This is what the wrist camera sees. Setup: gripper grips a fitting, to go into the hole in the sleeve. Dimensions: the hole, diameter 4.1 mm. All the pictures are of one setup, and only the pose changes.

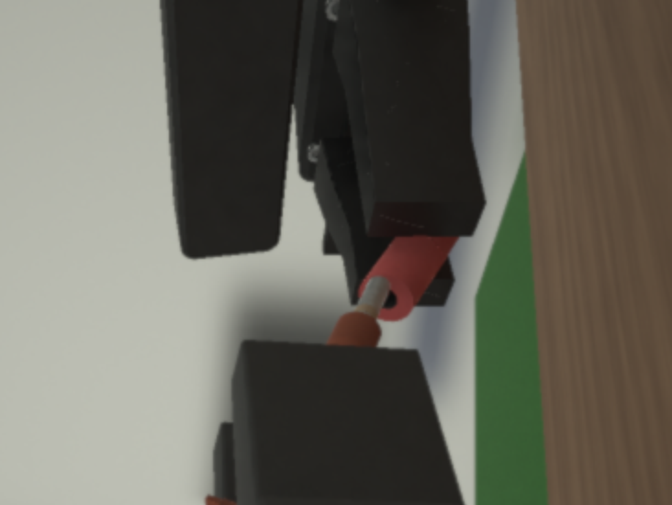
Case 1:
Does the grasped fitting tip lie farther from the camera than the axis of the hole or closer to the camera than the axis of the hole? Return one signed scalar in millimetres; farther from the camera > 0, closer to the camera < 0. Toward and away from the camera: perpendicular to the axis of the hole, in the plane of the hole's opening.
-4.1

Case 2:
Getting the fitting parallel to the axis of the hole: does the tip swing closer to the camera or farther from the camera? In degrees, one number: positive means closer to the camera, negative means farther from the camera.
+4.3

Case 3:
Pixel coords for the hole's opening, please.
(385, 298)

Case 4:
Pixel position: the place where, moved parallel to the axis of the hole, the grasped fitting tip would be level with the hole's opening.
(385, 276)

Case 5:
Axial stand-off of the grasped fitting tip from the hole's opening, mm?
2.6 mm

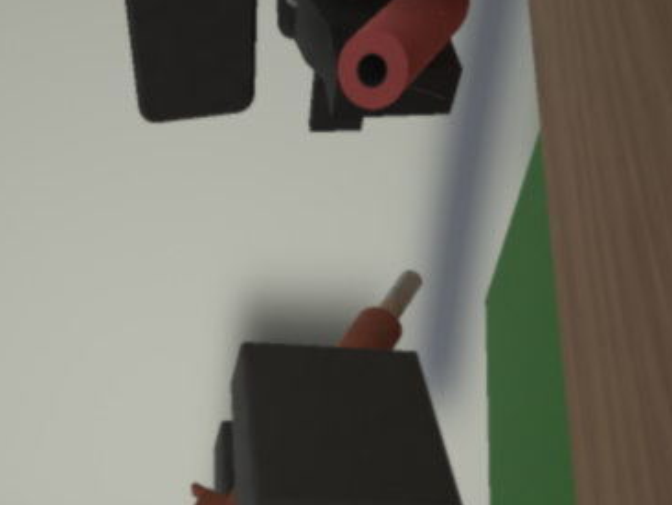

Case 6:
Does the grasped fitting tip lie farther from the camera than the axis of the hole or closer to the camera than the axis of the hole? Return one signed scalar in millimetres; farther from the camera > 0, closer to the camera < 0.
+20.2

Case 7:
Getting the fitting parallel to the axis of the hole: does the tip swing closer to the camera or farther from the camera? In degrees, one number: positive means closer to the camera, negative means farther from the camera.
-1.3

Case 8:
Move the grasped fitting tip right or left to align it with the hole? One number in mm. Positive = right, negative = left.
-24.1

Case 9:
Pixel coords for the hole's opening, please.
(371, 70)

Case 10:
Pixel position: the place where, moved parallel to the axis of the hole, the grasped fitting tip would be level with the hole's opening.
(417, 269)

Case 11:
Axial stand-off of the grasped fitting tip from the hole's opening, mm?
2.9 mm

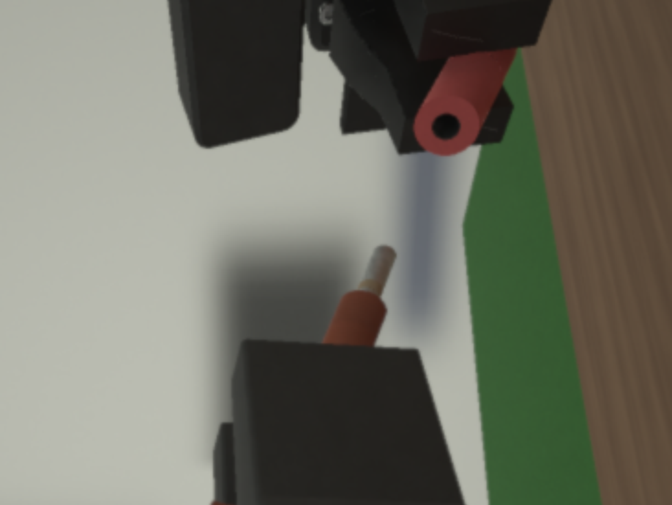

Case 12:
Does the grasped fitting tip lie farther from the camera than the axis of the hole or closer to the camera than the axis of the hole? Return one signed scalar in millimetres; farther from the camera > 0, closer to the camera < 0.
+10.5

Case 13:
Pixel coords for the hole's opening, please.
(445, 126)

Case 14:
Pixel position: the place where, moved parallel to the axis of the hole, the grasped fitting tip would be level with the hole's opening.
(422, 181)

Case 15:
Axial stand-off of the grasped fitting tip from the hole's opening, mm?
19.5 mm

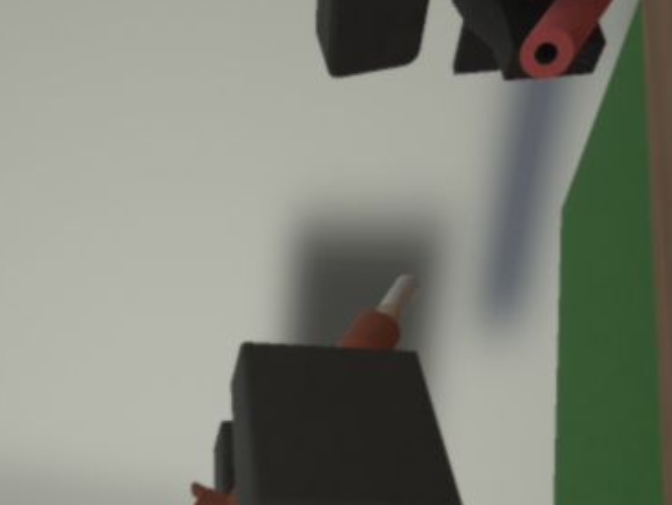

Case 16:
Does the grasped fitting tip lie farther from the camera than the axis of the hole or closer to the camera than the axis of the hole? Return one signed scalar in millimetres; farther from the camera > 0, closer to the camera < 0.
-1.2

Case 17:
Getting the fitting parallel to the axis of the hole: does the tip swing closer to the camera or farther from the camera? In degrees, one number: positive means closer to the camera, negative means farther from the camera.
+7.9

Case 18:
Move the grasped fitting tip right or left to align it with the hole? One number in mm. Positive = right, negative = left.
-3.8

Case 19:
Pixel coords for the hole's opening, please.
(546, 53)

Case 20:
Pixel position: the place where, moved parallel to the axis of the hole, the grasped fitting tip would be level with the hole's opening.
(566, 57)

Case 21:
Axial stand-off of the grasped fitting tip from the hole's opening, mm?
69.2 mm

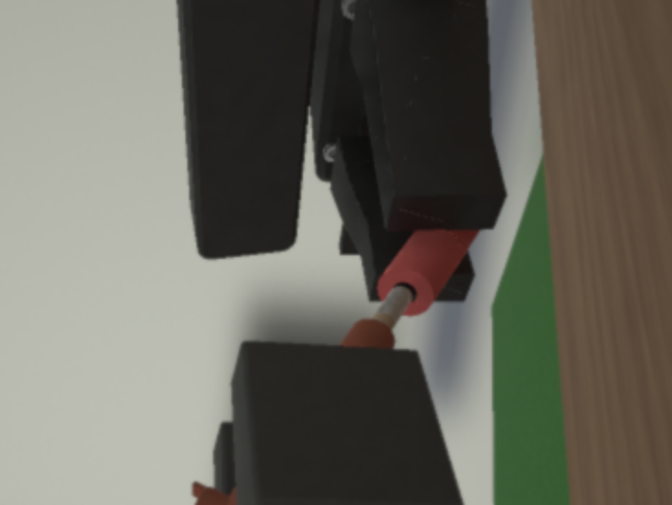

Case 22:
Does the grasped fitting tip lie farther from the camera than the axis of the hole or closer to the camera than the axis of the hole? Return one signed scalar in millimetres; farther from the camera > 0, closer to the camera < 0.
-3.0

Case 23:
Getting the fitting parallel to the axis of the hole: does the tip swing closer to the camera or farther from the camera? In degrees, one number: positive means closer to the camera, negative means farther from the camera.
+3.5

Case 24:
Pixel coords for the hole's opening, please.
(404, 292)

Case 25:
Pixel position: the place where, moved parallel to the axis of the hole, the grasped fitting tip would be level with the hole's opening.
(411, 280)

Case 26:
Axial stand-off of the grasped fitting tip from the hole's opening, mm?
4.5 mm

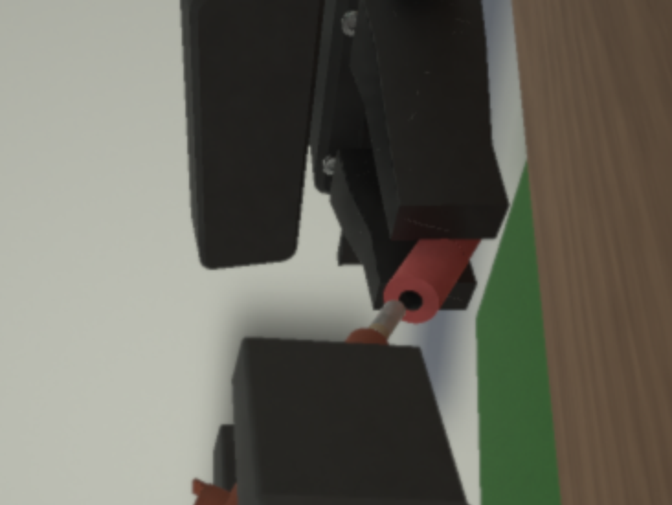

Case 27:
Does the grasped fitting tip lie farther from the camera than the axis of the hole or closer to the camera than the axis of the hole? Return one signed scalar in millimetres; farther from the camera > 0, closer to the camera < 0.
-1.7

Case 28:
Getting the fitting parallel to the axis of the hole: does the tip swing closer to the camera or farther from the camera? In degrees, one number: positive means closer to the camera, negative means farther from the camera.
+6.1

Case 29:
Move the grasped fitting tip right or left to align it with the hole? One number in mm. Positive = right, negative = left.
+1.4

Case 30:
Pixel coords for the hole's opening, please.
(410, 300)

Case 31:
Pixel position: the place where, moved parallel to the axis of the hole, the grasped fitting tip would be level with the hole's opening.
(408, 289)

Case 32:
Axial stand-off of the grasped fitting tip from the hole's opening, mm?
6.1 mm

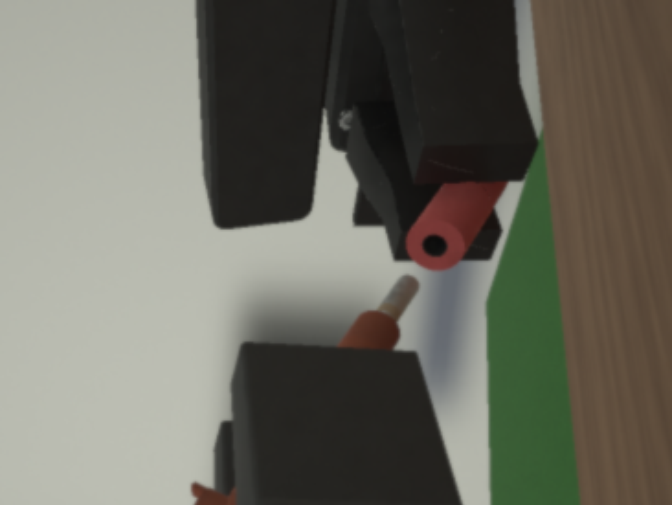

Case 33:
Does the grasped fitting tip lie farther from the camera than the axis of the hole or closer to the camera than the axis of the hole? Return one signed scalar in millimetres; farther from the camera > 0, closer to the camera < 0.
0.0

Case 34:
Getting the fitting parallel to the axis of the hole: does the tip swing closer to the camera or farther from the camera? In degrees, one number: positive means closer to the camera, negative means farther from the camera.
0.0

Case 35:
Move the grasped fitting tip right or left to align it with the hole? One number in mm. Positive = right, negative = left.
0.0

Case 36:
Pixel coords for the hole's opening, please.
(434, 245)

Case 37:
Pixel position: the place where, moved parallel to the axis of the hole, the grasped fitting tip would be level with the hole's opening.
(434, 245)

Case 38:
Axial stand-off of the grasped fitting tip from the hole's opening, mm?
11.6 mm

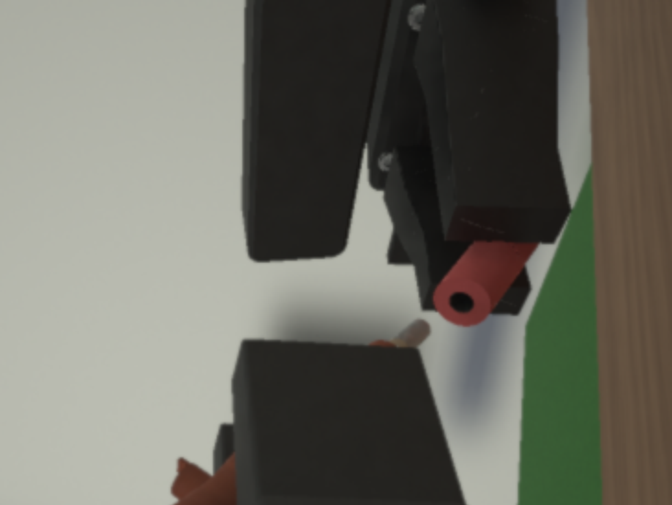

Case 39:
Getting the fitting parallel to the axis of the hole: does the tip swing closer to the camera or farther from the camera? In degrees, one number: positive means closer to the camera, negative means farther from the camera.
+7.9

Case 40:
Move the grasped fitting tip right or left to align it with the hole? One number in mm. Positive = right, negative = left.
+2.7

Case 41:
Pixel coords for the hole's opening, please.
(461, 302)

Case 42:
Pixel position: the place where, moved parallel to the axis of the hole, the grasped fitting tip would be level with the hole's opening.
(447, 295)

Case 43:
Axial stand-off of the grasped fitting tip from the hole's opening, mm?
10.6 mm
